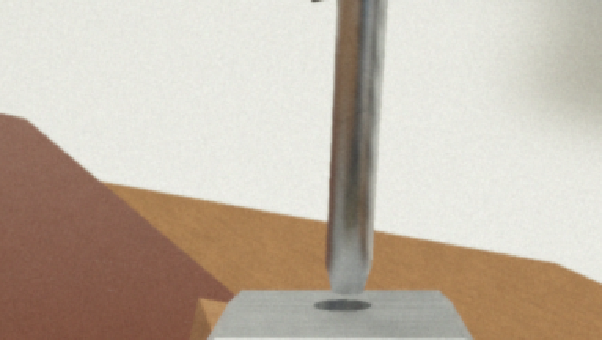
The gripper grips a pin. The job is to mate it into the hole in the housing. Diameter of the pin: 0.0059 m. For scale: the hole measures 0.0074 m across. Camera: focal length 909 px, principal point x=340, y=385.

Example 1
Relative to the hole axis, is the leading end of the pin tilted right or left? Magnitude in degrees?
3° left
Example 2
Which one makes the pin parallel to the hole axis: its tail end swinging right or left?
Left
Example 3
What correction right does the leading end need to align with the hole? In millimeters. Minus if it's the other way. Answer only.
-1
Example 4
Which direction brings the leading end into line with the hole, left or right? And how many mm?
1 mm left
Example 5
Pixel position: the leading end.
x=347, y=291
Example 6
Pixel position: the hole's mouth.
x=342, y=305
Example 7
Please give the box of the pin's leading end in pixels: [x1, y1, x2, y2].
[331, 286, 362, 295]
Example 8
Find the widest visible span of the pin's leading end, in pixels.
32
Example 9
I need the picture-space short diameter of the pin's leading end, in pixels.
8
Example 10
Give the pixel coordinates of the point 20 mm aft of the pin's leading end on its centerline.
x=355, y=128
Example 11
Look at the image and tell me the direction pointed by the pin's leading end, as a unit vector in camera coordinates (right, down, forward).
[-0.05, 0.93, 0.36]
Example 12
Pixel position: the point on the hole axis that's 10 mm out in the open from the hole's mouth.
x=342, y=225
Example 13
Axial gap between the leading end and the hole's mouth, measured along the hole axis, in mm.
2 mm
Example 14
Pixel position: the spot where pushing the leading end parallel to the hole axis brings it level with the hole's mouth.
x=347, y=304
